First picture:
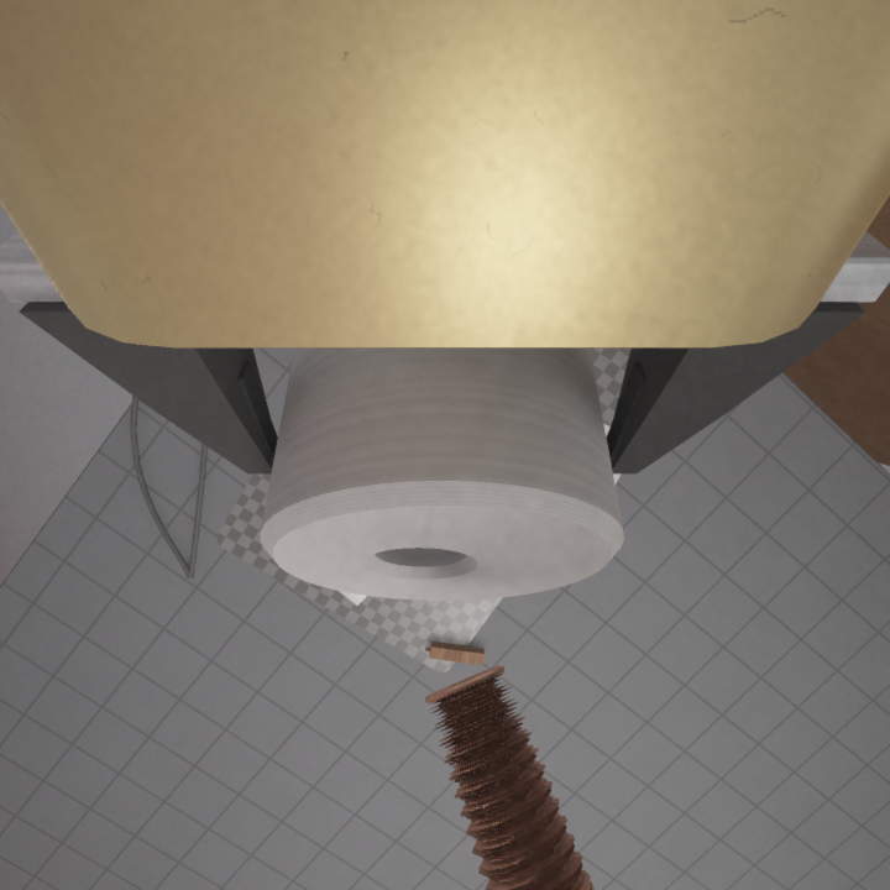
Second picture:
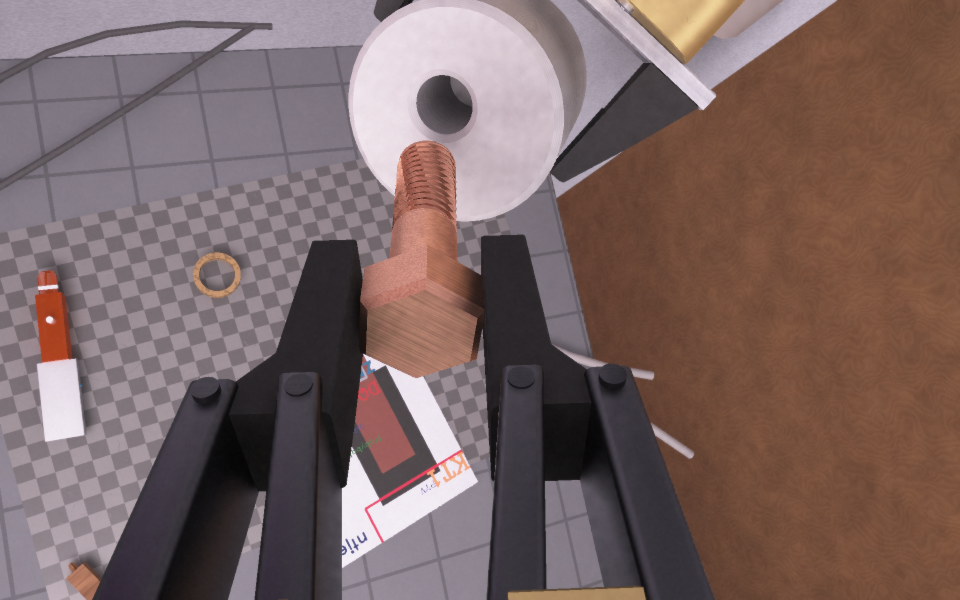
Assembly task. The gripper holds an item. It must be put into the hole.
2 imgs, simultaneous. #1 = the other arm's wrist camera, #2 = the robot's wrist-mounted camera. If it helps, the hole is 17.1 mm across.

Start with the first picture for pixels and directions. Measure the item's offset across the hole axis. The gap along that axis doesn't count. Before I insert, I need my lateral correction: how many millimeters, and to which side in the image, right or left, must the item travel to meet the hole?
7.9 mm, left
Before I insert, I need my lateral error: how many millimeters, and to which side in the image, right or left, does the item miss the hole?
7.9 mm, right
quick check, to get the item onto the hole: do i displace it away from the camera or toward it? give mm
toward the camera, 8.3 mm
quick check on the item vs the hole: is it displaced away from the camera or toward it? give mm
away from the camera, 8.3 mm
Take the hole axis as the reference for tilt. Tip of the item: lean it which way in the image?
Right
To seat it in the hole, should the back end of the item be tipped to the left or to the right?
left
